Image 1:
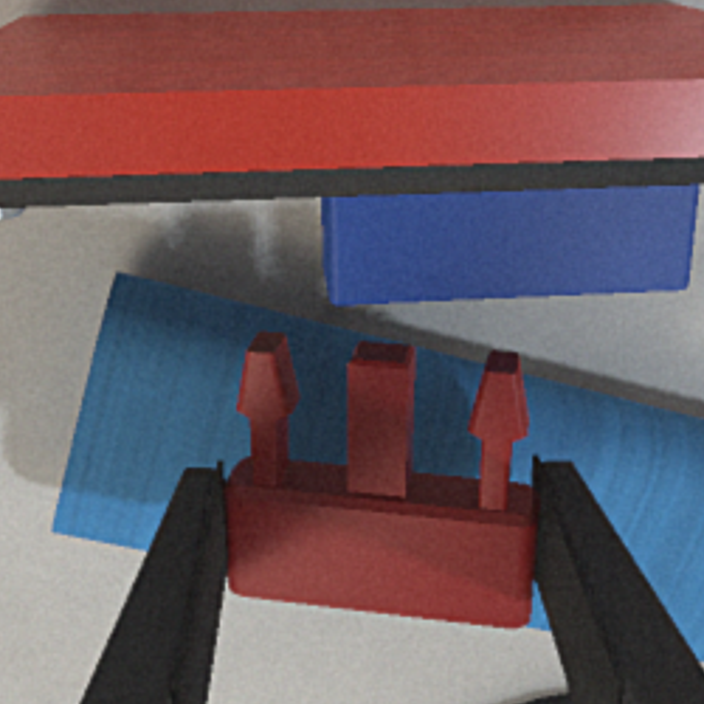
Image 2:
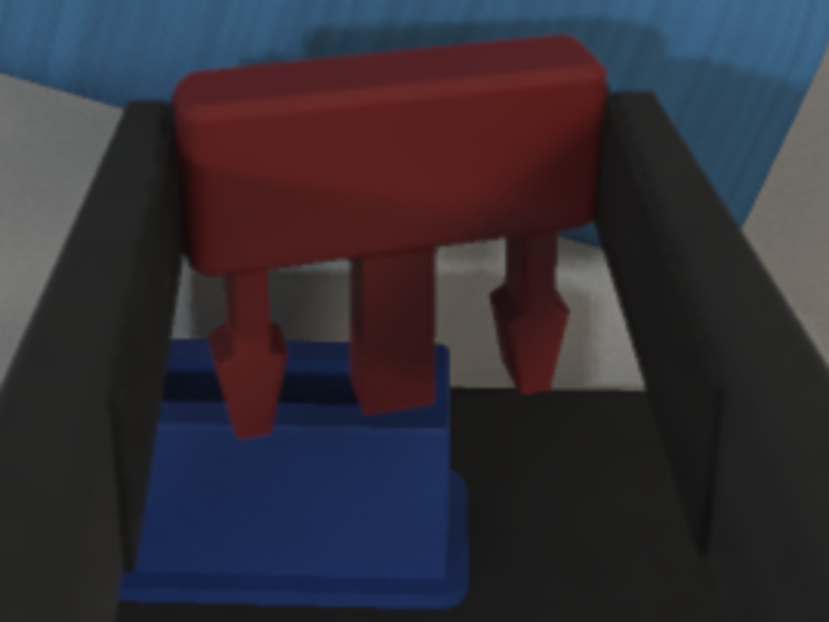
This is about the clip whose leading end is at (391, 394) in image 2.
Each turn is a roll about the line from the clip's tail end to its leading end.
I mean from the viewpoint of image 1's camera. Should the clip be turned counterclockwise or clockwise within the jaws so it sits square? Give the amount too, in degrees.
Counterclockwise, 12°
